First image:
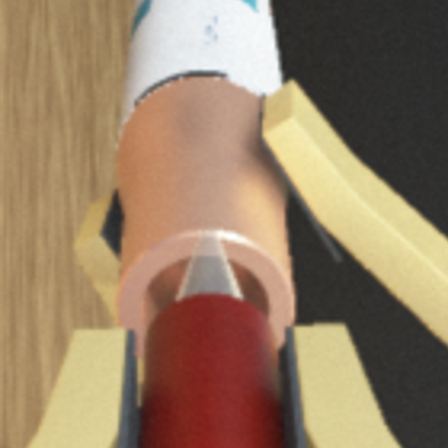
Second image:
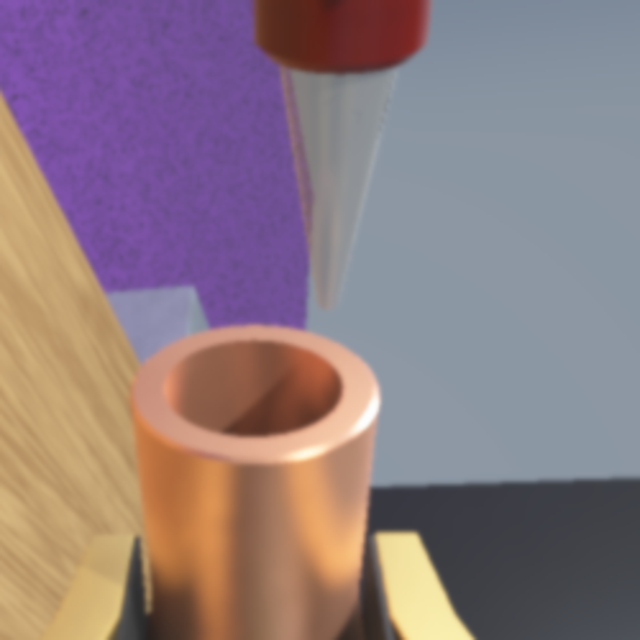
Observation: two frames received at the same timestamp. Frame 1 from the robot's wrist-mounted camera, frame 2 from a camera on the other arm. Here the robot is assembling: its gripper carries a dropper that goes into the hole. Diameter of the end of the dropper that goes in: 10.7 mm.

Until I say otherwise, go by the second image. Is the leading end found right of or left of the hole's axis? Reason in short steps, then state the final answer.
Leading end at (327, 304), hole at (253, 385)
Gap along the axis ≈ 2.8 mm
Pushed straight in, it lands at (326, 329)
Its miss has a component of 70.5 px right
Scale that way ≈ 9.68 px/mm
Offset = 70.5 / 9.68 = 7.3 mm
Answer: right
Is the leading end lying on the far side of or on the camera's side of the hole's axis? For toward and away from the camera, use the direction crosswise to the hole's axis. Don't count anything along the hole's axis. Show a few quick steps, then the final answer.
The second image: leading end at (327, 304), hole at (253, 385)
The first image: leading end at (208, 235), hole at (205, 311)
Let g be the gap along the axis, d the offset away from the second image's camera, and s the offset to the right in the second image
s ≈ 7.3 mm
In the second image it looks 8.2 mm out along the axis: 0.85 g + 0.53 d - 0.02 s = 8.2
In the first image it looks -9.8 mm out along the axis: 0.55 g - 0.72 d - 0.42 s = -9.8
Solving: g = 2.7 mm, d = 11.4 mm
Answer: far side
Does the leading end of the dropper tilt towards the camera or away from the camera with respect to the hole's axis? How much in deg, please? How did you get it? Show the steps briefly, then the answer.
Leading end at (327, 304)
20 mm back along its center line: (337, 97)
If it were straight, that would be at (339, 96)
The difference has a component of 1.3 px towards the camera
At about 3.66 px/mm, that's 1.3 / 3.66 = 0.4 mm
Its back end leans asin(0.4 / 20) = 1° that way, so its leading end points away from the camera
Answer: away, 1°
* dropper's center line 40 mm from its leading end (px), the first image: (211, 436)
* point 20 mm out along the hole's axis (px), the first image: (206, 399)
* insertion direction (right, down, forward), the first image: [-0.02, -0.62, 0.79]
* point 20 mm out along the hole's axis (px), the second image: (253, 176)
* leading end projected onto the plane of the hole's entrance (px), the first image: (208, 224)
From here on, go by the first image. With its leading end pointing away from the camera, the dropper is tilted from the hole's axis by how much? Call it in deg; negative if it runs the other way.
-1
